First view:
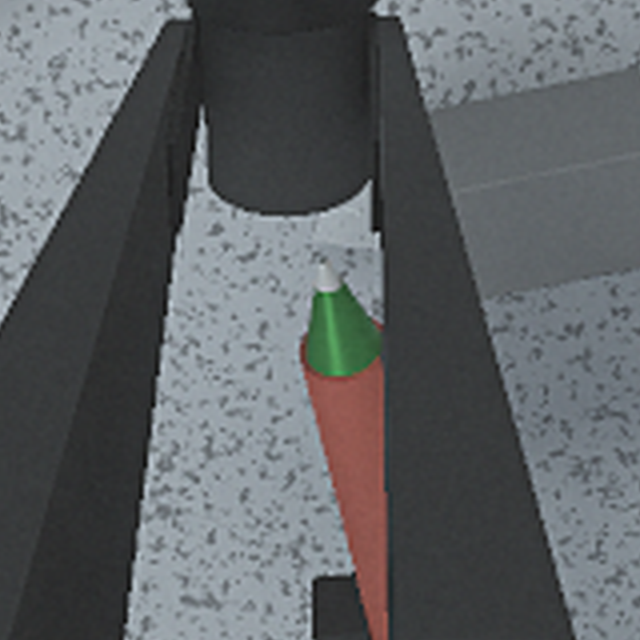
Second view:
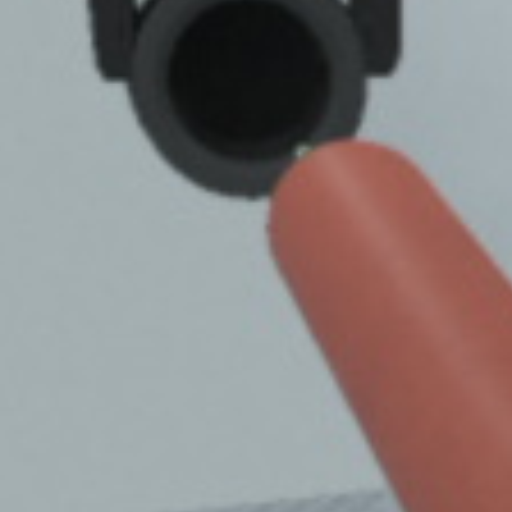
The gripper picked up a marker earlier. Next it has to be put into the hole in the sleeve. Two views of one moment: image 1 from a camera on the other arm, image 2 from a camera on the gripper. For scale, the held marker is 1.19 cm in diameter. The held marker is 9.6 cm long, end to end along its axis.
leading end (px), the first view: (323, 259)
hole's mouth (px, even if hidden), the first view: (289, 176)
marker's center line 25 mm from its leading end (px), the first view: (354, 391)
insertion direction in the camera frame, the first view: [0.00, -0.92, -0.40]
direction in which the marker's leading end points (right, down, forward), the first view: [-0.14, -0.79, -0.59]
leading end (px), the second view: (306, 153)
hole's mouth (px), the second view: (249, 80)
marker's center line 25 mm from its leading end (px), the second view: (384, 274)
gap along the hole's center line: 15 mm
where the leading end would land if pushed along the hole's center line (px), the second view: (297, 138)
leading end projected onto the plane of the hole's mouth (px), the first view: (321, 157)

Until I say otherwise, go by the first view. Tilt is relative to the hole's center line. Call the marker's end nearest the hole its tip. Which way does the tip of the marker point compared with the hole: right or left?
Left

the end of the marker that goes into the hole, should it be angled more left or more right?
right

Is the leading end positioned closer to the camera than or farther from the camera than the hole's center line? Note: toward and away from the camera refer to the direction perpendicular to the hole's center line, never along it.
farther

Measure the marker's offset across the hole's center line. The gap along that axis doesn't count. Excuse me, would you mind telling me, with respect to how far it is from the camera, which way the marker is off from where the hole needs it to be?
Too far from the camera

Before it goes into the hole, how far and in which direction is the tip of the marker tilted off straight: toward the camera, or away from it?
13° toward the camera

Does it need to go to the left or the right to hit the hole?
left

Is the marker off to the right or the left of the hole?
It's off to the right.

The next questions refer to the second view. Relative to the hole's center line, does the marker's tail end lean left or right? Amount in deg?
9° right

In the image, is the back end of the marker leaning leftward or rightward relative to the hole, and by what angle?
Rightward, 9°
